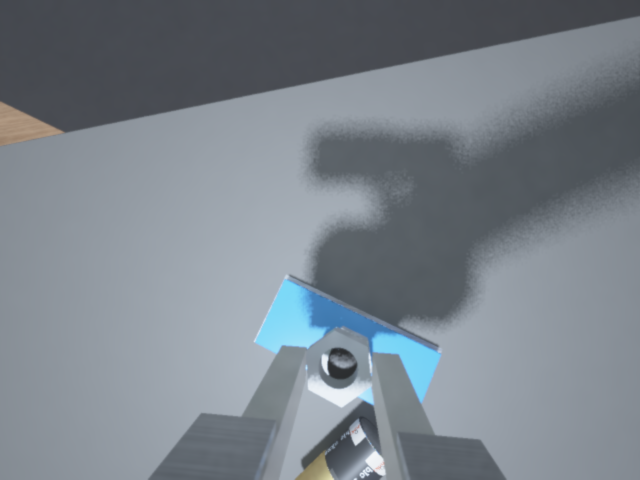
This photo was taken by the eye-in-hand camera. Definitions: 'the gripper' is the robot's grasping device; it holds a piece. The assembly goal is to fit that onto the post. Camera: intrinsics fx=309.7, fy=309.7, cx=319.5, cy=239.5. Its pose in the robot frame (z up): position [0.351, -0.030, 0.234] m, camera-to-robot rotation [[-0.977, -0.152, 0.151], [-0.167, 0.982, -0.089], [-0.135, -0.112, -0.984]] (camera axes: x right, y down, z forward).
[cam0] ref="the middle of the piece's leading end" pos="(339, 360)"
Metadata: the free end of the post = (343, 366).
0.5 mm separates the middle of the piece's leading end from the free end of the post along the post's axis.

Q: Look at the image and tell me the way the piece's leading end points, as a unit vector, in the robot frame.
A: [0.02, 0.05, -1.00]
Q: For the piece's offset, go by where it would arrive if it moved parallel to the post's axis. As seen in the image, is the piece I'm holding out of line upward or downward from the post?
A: upward
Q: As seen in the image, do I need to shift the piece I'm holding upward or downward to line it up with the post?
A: downward
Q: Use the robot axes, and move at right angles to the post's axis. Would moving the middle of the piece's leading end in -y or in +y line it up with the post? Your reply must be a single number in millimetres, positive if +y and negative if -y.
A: 2.8
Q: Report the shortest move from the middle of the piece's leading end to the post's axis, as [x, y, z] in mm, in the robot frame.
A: [-2.7, 2.8, 0.1]
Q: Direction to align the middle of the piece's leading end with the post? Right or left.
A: right
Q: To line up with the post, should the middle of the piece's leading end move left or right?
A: right
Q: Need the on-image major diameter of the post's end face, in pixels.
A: 34 px
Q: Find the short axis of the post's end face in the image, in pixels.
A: 32 px
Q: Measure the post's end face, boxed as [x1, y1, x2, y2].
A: [327, 349, 360, 383]
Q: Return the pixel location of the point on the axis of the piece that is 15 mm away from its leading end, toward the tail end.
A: (338, 367)
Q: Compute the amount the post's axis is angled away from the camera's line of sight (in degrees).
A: 12.2°
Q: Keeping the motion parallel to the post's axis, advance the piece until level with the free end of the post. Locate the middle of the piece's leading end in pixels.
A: (339, 360)
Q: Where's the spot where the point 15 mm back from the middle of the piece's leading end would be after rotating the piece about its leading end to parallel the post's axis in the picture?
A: (338, 366)
